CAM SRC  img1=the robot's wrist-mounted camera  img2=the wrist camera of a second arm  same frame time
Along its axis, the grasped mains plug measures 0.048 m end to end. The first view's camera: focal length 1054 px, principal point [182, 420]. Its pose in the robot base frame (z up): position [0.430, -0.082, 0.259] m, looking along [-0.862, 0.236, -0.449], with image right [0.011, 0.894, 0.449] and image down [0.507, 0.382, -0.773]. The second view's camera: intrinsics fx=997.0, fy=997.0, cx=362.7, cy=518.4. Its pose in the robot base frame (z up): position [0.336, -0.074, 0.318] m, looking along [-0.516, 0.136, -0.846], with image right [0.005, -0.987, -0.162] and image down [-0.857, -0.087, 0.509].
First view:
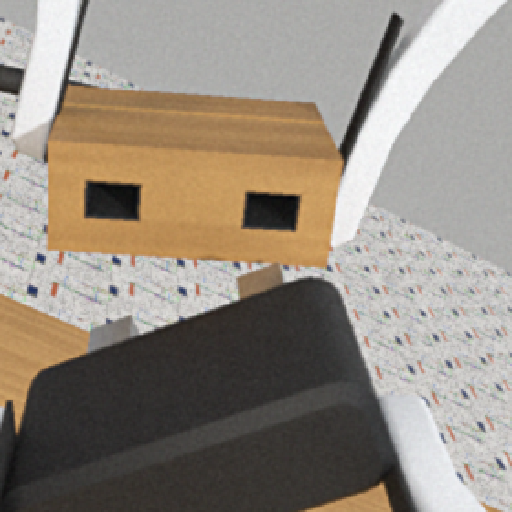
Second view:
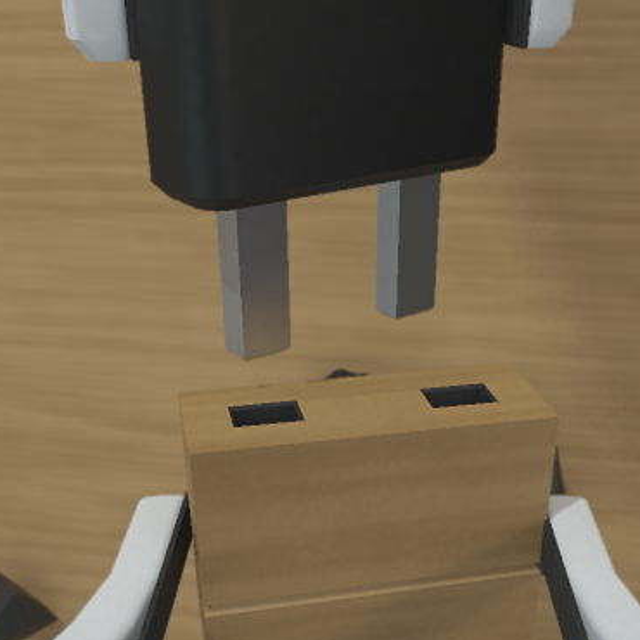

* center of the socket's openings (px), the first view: [192, 206]
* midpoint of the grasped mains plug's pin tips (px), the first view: [188, 306]
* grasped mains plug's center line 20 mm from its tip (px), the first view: [190, 371]
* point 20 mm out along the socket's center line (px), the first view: [195, 260]
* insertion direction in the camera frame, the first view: [-0.01, -0.51, 0.86]
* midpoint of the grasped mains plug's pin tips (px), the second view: [335, 331]
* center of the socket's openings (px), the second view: [364, 404]
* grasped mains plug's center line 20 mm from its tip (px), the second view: [334, 158]
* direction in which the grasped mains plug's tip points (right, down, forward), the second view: [-0.01, 0.85, 0.52]
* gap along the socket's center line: 3.6 mm
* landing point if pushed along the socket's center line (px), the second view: [335, 359]
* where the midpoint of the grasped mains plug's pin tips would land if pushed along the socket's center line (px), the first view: [187, 296]
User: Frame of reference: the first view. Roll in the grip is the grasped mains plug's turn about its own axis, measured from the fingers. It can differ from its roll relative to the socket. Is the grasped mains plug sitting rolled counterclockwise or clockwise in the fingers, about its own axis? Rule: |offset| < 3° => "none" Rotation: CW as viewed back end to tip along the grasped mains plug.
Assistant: counterclockwise
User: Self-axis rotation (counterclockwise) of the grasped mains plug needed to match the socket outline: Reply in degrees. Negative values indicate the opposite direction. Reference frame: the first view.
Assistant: -25
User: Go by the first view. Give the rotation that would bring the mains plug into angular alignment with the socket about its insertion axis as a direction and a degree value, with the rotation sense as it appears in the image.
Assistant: clockwise 25 deg
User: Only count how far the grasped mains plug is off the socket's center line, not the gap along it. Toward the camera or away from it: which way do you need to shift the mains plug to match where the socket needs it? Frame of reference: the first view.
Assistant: Toward
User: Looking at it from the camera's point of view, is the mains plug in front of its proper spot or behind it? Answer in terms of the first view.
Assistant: behind
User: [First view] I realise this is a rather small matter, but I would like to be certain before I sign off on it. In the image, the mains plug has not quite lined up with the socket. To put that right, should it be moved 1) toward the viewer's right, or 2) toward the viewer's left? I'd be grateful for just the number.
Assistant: 1
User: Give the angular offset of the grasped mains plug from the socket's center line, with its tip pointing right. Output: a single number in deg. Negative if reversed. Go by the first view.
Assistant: 0
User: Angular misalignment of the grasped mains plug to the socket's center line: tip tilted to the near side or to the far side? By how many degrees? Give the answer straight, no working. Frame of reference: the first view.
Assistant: 1° to the far side
